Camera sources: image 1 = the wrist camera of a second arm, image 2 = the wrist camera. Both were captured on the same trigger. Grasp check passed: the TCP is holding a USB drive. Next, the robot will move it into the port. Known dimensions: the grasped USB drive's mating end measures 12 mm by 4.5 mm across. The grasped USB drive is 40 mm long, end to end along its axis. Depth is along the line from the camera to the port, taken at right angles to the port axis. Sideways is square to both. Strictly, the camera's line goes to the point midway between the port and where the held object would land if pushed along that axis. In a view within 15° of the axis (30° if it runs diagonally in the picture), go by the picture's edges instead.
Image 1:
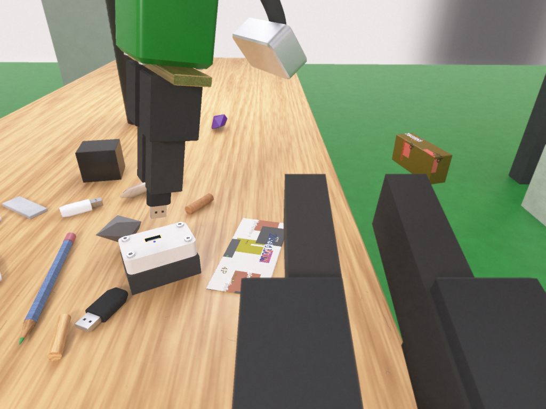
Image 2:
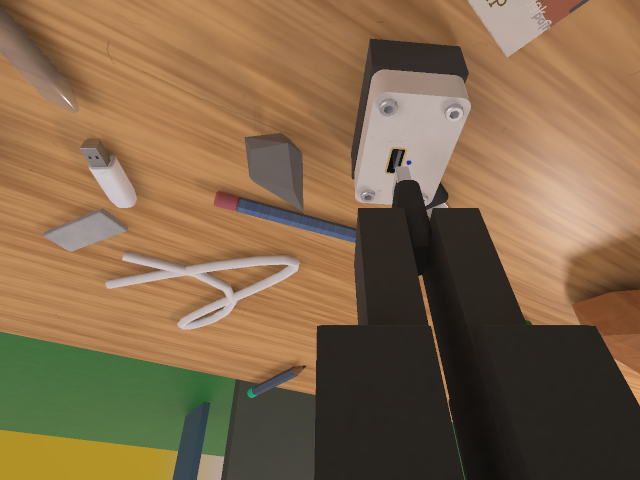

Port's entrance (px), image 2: (395, 161)
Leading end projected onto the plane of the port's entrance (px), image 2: (395, 146)
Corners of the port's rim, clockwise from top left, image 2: (392, 148), (405, 149), (398, 173), (386, 172)
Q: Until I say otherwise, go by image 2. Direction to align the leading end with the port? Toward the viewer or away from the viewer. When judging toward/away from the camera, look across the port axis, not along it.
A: Away
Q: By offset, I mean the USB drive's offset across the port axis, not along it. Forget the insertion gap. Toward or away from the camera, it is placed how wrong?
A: Too much toward the camera
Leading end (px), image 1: (158, 216)
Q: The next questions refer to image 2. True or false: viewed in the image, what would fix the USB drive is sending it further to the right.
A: False
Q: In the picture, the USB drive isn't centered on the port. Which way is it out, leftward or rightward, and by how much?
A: Rightward, 1 mm
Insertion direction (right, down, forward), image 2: [0.02, -0.80, 0.59]
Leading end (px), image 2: (399, 180)
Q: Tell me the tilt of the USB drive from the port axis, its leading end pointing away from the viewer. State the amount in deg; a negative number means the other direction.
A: 9
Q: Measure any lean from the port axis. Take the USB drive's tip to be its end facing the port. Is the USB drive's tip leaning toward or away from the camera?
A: It's leaning away from the camera.
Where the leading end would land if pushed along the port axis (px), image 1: (161, 235)
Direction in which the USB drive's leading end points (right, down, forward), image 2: [0.00, -0.69, 0.72]
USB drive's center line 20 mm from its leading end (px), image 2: (407, 216)
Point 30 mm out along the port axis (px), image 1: (147, 206)
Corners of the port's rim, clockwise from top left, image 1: (144, 238), (159, 234), (161, 237), (145, 242)
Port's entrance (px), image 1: (152, 238)
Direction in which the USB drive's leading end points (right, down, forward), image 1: [-0.16, 0.89, 0.43]
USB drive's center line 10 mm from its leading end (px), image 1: (158, 205)
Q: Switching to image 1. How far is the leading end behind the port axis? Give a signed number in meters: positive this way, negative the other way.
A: 0.002
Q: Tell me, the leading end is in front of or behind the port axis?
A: Behind
